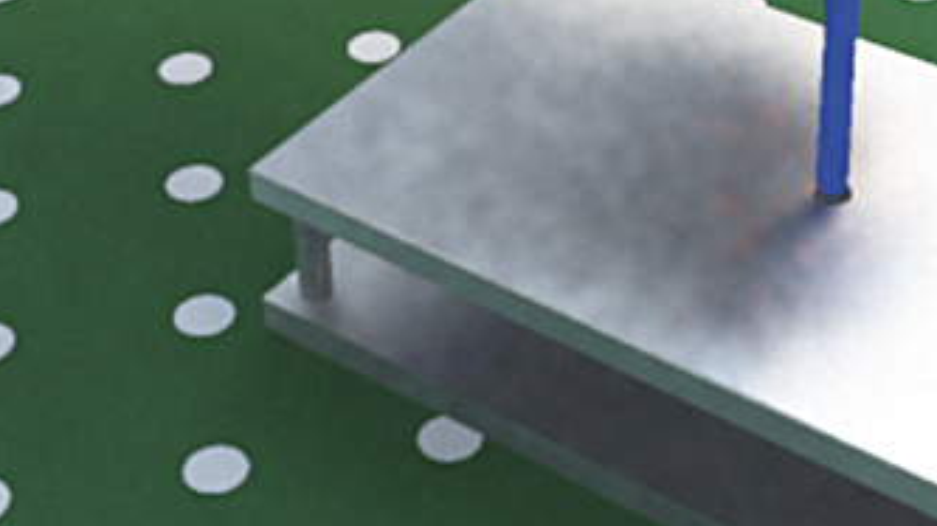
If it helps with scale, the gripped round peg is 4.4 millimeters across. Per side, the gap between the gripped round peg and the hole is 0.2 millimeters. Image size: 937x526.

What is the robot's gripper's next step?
It's lined up and straight, so guide it straight in.
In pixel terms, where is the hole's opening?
(832, 192)
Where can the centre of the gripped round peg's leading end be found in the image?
(831, 192)
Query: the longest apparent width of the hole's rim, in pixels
36 px
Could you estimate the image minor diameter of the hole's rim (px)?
22 px
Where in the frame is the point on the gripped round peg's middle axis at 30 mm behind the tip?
(841, 7)
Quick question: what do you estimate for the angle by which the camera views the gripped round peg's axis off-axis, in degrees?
52.4°
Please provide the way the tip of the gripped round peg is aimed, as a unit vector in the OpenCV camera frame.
[0.02, 0.86, 0.52]
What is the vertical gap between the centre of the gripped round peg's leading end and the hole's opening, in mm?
0.2 mm
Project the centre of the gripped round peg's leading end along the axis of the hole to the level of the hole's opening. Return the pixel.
(831, 193)
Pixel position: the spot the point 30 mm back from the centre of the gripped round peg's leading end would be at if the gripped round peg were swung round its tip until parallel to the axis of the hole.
(840, 7)
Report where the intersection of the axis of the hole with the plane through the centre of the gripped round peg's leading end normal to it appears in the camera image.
(832, 191)
